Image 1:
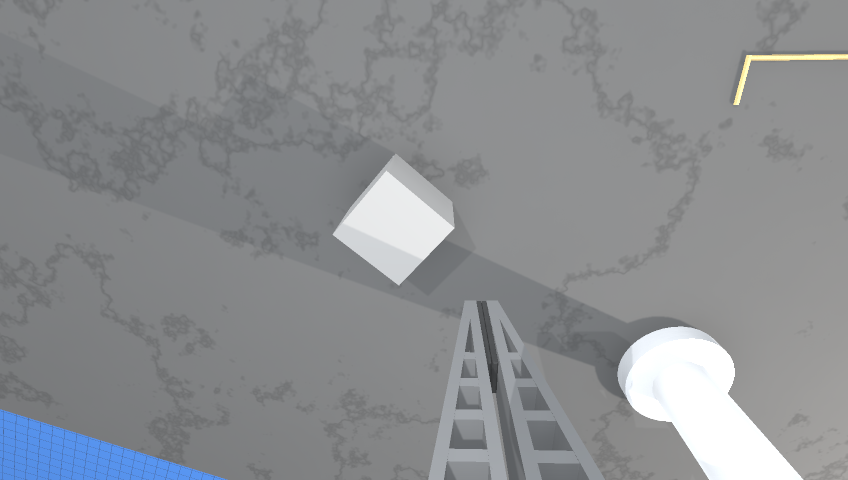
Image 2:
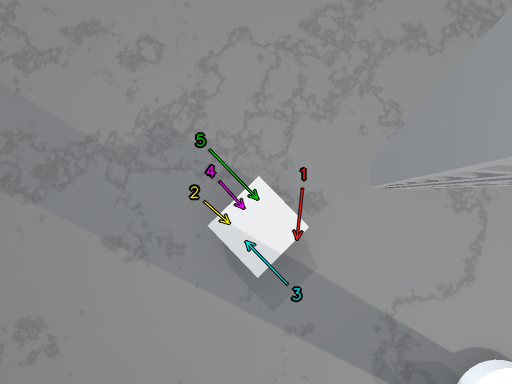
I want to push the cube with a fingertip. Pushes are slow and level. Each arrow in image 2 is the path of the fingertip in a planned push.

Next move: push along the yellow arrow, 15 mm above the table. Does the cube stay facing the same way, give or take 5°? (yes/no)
no
